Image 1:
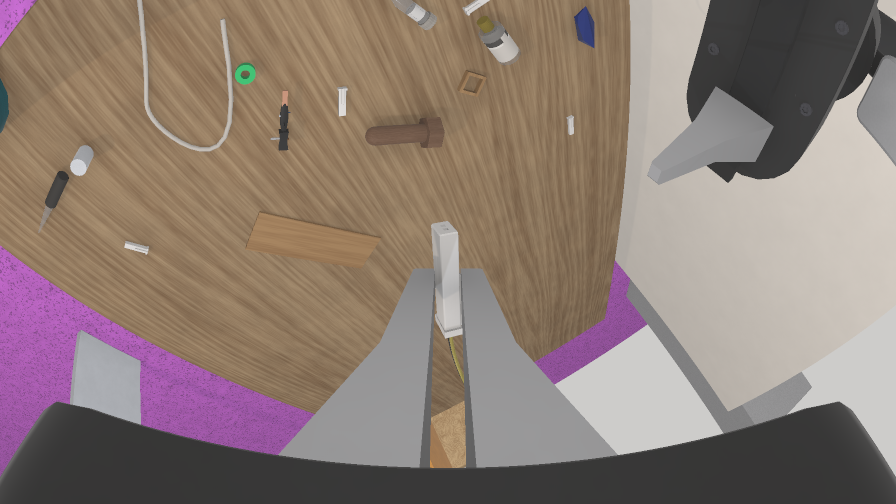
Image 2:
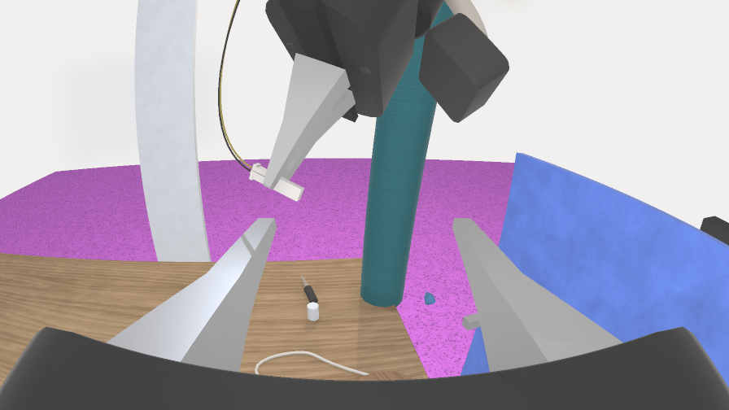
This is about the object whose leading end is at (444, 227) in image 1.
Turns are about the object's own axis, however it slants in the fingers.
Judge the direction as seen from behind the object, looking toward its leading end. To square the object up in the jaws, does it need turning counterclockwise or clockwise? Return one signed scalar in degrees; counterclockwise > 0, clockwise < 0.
+19
